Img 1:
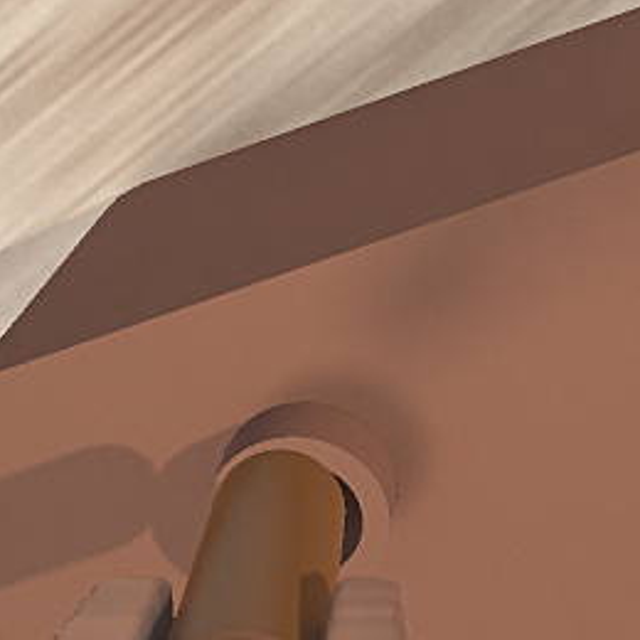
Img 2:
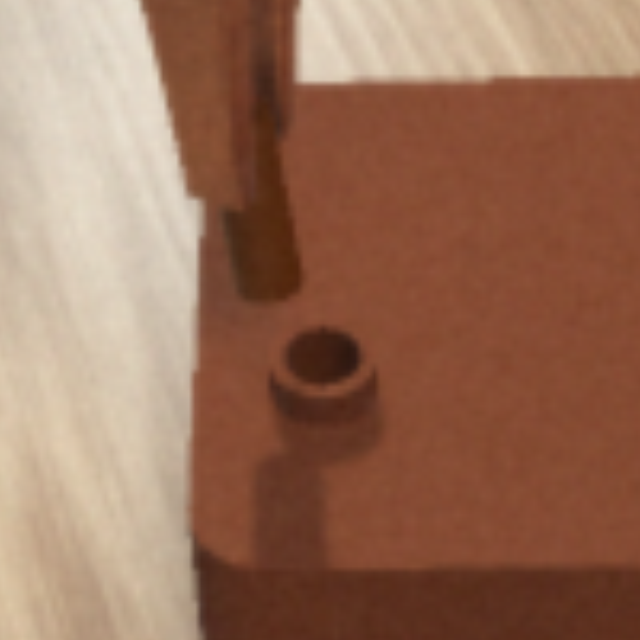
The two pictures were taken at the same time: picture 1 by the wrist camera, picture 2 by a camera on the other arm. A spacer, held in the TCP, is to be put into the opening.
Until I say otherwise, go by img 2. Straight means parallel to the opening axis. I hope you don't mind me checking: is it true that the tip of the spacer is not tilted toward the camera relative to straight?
No

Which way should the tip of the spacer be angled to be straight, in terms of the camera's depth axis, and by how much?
Away from the camera, 9°

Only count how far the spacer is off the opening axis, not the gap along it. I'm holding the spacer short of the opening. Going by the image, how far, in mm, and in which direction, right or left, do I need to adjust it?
5 mm, right

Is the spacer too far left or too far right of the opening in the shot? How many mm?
Left, 5 mm

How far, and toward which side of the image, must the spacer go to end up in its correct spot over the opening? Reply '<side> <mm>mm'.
right 5mm

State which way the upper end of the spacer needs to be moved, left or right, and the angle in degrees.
Right, 6 degrees

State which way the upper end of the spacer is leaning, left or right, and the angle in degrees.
Left, 6 degrees

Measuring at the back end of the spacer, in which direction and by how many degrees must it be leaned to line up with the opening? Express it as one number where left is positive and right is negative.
-6°

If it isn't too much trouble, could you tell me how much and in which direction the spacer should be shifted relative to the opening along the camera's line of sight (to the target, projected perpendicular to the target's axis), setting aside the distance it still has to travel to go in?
3 mm toward the camera

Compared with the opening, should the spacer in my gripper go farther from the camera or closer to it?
It should go closer to the camera.
